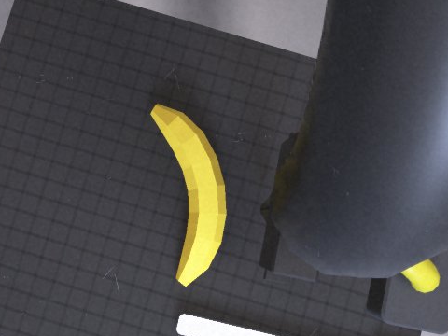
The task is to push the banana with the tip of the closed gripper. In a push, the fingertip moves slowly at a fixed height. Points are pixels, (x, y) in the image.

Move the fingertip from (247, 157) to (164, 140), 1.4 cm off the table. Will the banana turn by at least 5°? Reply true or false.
true

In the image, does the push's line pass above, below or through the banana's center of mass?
Above it

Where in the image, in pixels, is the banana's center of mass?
(197, 189)
